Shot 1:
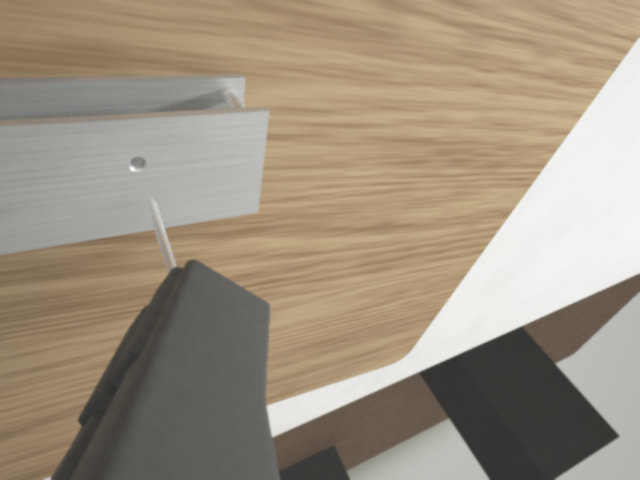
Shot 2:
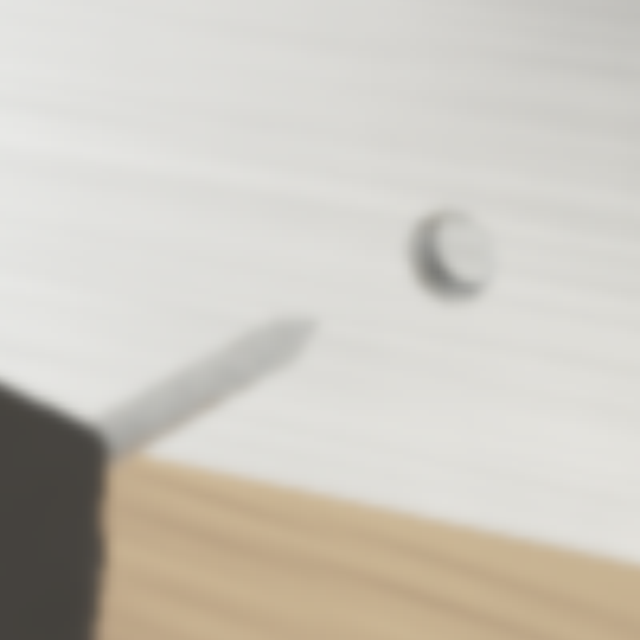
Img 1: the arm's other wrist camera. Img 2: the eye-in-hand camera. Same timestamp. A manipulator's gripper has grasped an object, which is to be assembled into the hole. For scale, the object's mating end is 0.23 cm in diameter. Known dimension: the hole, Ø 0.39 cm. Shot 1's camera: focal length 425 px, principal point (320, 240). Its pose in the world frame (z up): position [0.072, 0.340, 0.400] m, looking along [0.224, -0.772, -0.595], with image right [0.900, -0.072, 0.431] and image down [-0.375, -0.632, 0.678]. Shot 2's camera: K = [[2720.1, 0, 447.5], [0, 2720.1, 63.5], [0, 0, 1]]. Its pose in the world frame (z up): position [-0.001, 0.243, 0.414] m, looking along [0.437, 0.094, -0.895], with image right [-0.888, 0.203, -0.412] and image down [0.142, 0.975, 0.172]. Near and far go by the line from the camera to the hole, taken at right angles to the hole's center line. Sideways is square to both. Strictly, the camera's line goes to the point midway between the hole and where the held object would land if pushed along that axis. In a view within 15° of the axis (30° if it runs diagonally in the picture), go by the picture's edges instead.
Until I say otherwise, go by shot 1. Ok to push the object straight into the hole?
Yes. It's lined up and straight, so slide it straight in.
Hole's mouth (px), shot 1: (137, 164)
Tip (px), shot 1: (149, 196)
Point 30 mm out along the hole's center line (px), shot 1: (160, 236)
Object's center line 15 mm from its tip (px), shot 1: (161, 234)
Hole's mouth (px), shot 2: (451, 257)
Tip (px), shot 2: (315, 322)
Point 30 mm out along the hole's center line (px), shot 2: (146, 432)
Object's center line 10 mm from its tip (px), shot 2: (208, 382)
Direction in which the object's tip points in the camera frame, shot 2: [0.41, -0.17, 0.90]
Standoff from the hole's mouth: 14.1 mm
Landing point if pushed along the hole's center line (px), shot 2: (443, 249)
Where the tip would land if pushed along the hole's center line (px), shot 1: (139, 165)
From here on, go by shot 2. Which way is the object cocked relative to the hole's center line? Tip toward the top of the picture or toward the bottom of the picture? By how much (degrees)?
0°
